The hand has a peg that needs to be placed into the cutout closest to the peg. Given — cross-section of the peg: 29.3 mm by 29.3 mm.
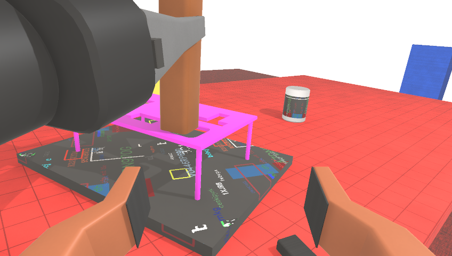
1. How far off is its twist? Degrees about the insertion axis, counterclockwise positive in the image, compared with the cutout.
+8

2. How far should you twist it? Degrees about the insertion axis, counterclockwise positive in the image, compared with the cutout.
-8

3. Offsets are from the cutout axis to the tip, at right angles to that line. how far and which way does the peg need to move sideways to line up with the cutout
8 mm right

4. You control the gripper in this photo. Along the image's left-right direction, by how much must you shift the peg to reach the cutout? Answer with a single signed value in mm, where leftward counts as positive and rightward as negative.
-8 mm
